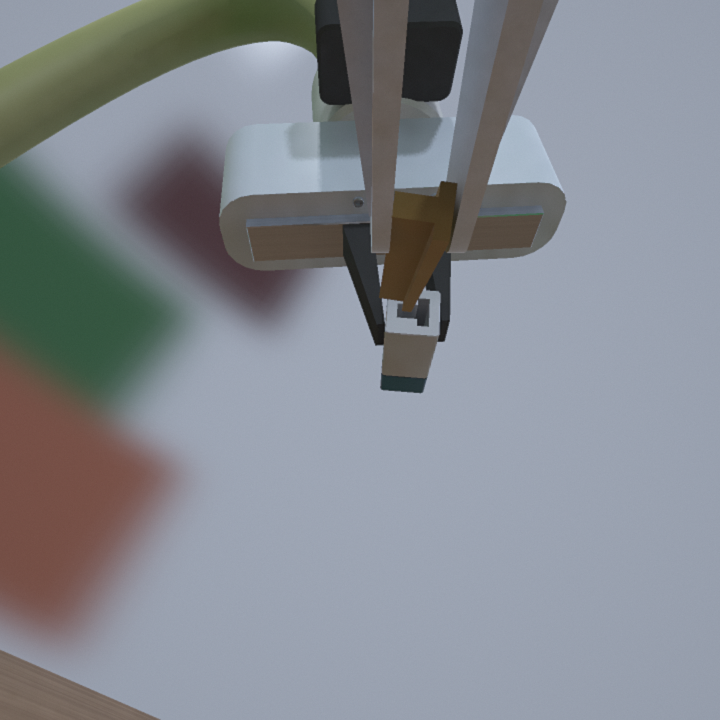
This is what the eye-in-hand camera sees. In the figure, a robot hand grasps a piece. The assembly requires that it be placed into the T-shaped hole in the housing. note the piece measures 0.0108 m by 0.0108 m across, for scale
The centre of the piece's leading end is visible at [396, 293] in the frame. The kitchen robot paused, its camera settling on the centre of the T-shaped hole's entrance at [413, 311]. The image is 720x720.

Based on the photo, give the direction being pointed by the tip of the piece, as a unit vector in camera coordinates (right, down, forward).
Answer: [0.01, 0.07, 1.00]
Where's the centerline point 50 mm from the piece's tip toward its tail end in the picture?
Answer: [410, 249]
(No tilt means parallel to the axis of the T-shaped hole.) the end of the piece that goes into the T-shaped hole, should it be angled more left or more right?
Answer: right
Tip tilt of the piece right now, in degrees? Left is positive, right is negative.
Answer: +3°
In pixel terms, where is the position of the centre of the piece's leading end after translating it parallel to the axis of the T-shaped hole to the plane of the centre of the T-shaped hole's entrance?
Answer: [391, 339]
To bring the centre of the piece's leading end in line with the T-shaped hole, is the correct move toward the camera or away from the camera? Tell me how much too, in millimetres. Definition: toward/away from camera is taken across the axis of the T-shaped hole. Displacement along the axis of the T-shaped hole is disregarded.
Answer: away, 13 mm
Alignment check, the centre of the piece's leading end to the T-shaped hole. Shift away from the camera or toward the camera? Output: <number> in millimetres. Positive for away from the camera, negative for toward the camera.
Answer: 13
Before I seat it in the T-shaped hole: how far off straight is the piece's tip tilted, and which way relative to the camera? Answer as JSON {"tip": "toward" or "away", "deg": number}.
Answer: {"tip": "away", "deg": 21}
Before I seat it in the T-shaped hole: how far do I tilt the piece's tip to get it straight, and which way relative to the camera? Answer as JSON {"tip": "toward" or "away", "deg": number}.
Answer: {"tip": "toward", "deg": 21}
